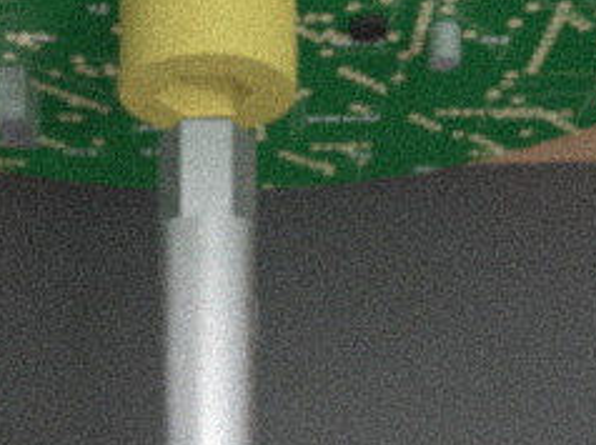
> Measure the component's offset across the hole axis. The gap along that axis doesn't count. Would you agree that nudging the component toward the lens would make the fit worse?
Yes
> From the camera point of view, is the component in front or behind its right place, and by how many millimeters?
In front, 3.8 mm
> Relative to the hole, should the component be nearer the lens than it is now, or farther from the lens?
Farther
